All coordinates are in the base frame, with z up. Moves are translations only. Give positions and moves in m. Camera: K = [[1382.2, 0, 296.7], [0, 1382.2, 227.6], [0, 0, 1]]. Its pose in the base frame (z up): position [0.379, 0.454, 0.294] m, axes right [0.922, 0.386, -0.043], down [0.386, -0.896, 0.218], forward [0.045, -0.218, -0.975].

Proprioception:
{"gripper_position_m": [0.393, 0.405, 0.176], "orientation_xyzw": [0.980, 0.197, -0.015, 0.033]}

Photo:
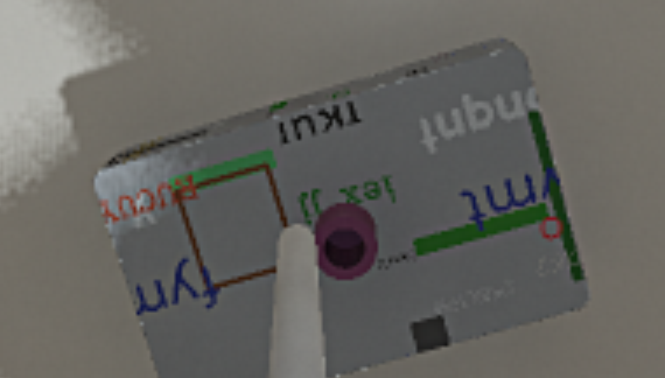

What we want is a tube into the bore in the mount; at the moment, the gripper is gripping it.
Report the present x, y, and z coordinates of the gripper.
[0.393, 0.405, 0.176]

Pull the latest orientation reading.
[0.980, 0.197, -0.015, 0.033]

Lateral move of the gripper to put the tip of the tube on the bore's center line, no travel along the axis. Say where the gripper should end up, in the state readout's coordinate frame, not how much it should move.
[0.402, 0.404, 0.176]
